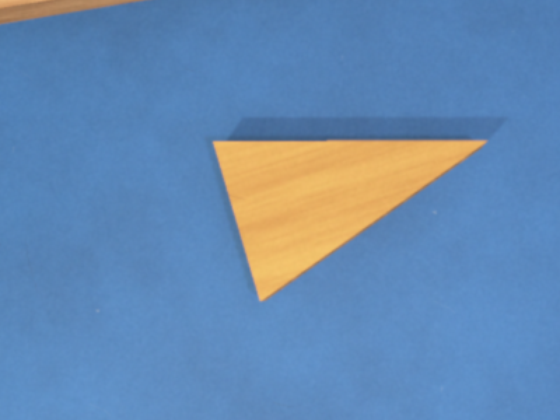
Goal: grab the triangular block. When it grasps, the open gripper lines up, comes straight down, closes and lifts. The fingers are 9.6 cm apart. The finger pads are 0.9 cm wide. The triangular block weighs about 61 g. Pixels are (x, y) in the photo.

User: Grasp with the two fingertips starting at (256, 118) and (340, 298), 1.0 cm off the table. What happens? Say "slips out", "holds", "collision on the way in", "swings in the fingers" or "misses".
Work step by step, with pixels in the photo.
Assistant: Way in: clear.
The fingers overlap it by 1.1 cm from their tips.
Width at the pads: 6.2 cm
Once gripped, the pads press on it about 20° from head-on.
Weight: about 61 g
Center of mass: (321, 196), 1.4 cm horizontally from the middle of where it's gripped
The pads can hold that.
Answer: holds
